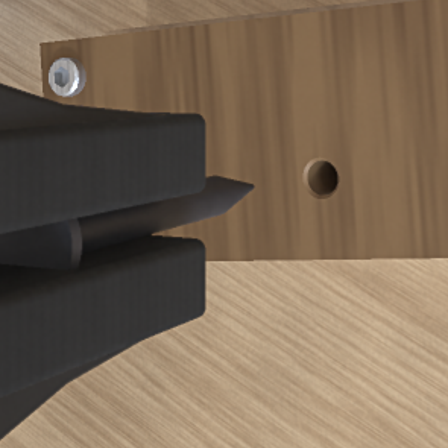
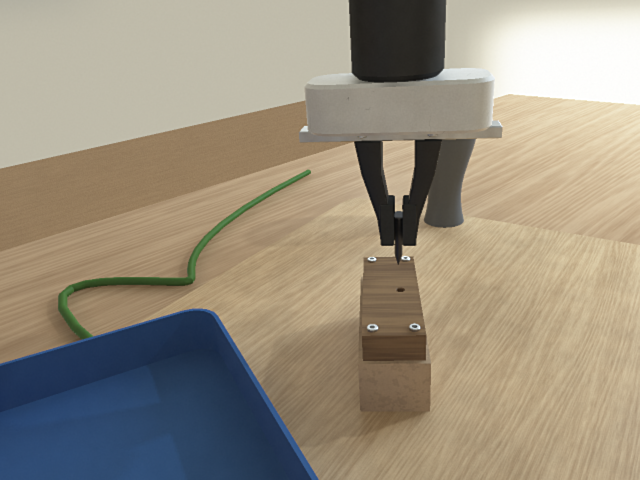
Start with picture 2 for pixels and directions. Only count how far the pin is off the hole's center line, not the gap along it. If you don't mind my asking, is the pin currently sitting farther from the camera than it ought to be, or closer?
farther
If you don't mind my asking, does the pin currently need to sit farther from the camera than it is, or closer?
closer
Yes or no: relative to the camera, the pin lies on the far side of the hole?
Yes
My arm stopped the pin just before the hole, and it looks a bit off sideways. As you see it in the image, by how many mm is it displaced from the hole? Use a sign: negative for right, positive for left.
+1 mm
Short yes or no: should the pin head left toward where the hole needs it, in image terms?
No
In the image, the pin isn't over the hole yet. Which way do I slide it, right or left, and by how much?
Right, 1 mm
